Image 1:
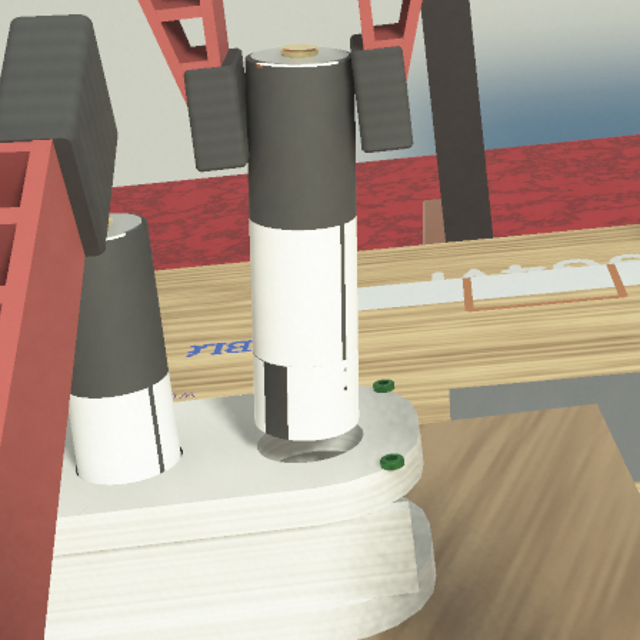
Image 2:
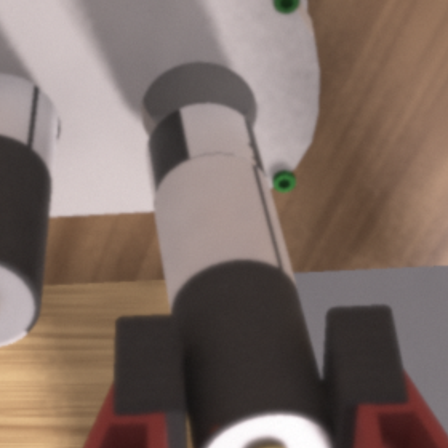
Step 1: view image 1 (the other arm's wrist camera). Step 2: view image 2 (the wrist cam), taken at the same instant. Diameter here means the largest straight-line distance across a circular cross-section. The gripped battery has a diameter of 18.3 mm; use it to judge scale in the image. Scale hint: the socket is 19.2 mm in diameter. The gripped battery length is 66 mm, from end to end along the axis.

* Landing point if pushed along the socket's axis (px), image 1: (310, 447)
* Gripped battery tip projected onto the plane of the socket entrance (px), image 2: (200, 131)
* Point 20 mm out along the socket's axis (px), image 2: (202, 188)
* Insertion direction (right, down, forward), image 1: [0.11, 0.98, 0.18]
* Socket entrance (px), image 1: (310, 439)
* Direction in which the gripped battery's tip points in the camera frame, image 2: [-0.12, -0.74, 0.67]
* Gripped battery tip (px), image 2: (201, 149)
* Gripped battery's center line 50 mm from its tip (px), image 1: (301, 142)

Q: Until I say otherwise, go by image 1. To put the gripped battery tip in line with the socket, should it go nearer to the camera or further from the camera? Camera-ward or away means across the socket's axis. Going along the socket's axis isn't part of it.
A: Further
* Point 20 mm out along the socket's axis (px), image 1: (296, 333)
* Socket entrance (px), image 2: (198, 113)
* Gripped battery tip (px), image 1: (306, 420)

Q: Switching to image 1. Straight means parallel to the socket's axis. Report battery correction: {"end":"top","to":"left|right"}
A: {"end":"top","to":"left"}

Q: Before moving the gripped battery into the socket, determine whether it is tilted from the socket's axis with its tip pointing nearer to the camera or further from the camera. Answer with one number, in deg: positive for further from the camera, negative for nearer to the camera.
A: 1

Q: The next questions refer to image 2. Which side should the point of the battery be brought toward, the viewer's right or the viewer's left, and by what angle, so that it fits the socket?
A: The viewer's right, 6°

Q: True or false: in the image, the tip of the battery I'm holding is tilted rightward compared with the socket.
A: False
